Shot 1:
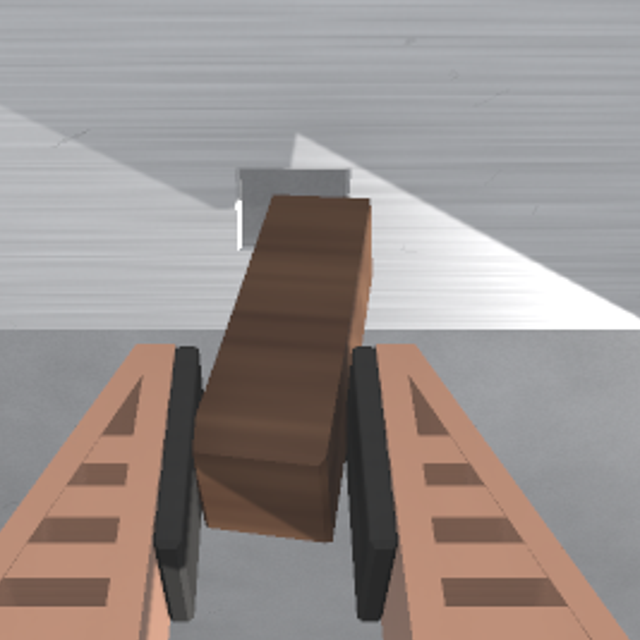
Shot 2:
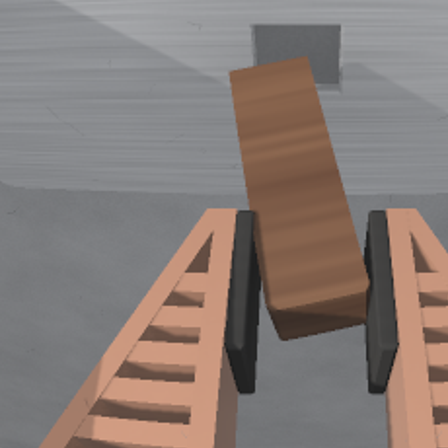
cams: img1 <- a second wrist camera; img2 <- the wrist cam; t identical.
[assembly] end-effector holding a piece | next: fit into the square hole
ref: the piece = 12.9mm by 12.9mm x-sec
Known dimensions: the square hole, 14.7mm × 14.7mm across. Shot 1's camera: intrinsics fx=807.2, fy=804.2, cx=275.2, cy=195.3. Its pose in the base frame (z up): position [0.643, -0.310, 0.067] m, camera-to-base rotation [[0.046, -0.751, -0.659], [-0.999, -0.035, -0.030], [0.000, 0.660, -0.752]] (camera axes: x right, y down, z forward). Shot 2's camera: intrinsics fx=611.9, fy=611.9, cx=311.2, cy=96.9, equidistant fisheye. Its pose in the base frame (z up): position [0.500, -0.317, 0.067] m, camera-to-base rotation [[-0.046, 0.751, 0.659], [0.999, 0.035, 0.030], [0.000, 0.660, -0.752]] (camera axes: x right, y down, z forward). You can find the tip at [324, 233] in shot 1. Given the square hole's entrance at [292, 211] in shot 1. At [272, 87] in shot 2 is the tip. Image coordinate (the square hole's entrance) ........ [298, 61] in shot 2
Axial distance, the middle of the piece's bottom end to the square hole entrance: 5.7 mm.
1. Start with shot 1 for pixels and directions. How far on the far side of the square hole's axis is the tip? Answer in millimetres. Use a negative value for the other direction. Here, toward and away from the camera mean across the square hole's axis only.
-1
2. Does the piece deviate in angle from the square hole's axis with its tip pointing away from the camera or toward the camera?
Away
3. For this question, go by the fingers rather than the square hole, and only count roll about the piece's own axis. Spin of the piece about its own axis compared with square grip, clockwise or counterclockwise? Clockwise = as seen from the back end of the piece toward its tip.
Counterclockwise
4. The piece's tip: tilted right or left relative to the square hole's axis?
Right
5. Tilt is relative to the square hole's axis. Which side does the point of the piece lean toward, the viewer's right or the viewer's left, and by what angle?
The viewer's right, 11°
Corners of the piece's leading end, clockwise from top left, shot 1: [278, 195], [366, 199], [368, 268], [285, 263]
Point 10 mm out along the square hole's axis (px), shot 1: [293, 261]
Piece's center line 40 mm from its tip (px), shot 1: [264, 482]
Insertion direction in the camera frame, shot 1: [0.00, -0.66, 0.75]
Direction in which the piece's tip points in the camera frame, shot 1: [0.19, -0.56, 0.80]
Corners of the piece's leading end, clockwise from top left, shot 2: [232, 70], [303, 56], [309, 103], [244, 116]
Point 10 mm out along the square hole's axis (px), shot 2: [297, 98]
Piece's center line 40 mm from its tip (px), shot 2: [319, 306]
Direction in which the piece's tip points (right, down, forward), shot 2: [-0.19, -0.72, 0.66]
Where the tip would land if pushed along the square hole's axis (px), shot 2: [274, 66]
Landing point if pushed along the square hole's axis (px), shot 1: [322, 204]
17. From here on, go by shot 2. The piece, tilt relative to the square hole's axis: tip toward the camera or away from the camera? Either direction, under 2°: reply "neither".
Toward
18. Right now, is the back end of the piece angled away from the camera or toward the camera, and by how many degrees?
Away from the camera, 6 degrees
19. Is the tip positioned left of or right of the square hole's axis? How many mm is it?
Left, 4 mm
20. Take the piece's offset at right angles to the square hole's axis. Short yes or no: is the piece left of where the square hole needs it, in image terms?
Yes
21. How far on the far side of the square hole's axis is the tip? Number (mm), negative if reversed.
2
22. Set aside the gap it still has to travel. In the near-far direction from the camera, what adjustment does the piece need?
Move it nearer the camera.
